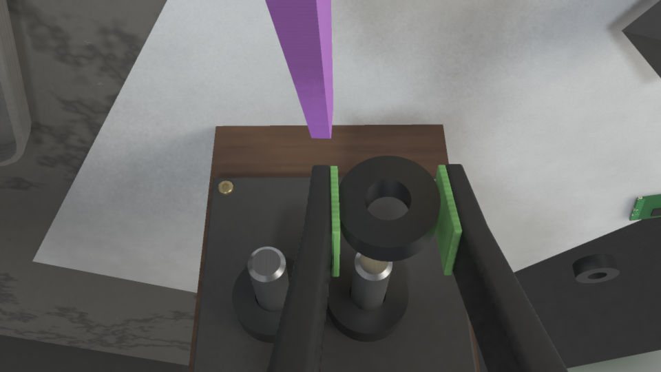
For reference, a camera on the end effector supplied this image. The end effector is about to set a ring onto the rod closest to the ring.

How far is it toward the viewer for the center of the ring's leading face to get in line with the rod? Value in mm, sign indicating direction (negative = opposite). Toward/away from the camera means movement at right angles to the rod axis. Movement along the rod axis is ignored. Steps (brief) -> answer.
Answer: Leading end at [387, 216], rod at [373, 261]
Gap along the axis ≈ 13.1 mm
Pushed straight on, it lands at [383, 237]
Its miss has a component of 25.5 px away from the viewer
Scale that way ≈ 3.15 px/mm
Offset = 25.5 / 3.15 = 8.1 mm
Answer: 8.1

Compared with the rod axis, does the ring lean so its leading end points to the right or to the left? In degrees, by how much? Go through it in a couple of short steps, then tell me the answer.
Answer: Leading end at [387, 216]
10 mm back along its center line: [387, 198]
If it were straight, that would be at [391, 197]
The difference has a component of 3.2 px to the left
At about 3.91 px/mm, that's 3.2 / 3.91 = 0.8 mm
Its rear end leans asin(0.8 / 10) = 5° that way, so its leading end points to the right
Answer: 5 degrees right
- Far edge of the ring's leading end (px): [395, 174]
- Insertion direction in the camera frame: [-0.01, 0.52, 0.86]
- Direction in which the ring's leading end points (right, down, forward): [0.08, 0.49, 0.87]
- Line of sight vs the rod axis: 24 degrees
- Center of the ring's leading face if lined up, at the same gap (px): [377, 241]
